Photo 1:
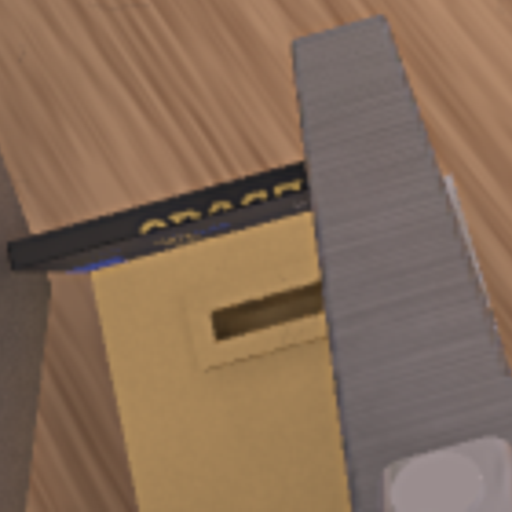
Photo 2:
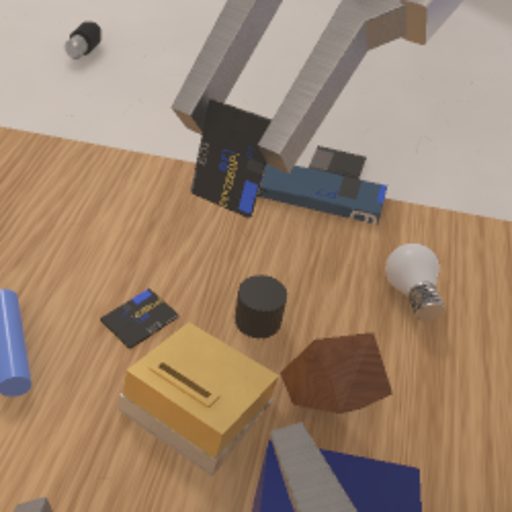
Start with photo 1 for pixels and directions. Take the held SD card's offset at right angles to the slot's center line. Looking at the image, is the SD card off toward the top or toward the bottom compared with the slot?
It's off toward the bottom of the image.
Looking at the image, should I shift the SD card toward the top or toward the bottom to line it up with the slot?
Shift it toward the top of the image.
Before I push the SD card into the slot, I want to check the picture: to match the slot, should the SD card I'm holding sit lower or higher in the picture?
higher
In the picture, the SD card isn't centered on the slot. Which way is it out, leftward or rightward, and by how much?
Rightward, 2.0 mm
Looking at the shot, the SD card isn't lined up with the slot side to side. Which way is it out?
Right
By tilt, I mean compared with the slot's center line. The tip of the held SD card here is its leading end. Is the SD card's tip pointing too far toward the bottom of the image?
No
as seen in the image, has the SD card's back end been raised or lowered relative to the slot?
it's been lowered.
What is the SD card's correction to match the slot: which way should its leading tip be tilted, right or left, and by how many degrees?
Right, 3.7 degrees
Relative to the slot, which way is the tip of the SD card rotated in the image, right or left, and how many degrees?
Left, 3.7 degrees
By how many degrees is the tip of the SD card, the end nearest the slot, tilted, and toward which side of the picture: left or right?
3.7° to the left
